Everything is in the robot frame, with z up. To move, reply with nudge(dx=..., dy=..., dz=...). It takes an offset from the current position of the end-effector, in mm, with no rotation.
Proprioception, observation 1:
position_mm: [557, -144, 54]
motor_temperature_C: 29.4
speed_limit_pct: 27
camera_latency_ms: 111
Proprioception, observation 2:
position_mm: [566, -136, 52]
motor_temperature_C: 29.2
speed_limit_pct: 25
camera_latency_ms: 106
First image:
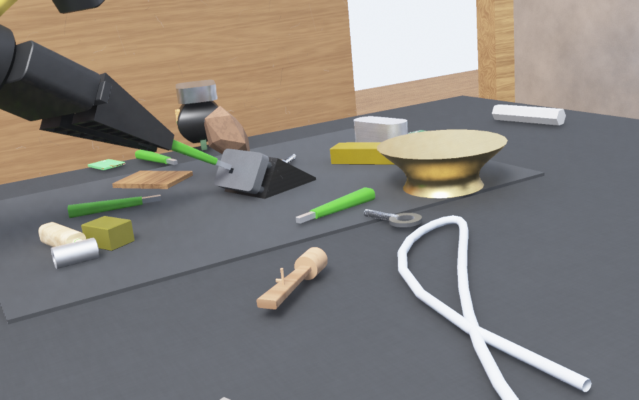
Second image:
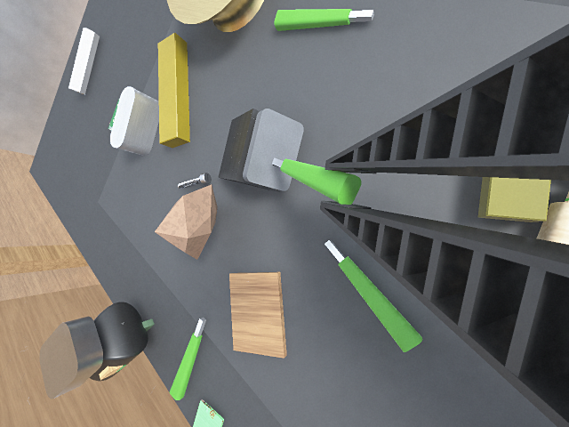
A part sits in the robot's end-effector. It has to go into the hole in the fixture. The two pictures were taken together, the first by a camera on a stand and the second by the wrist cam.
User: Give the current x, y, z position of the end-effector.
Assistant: [566, -136, 52]
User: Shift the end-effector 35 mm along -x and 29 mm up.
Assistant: nudge(dx=-35, dy=0, dz=29)
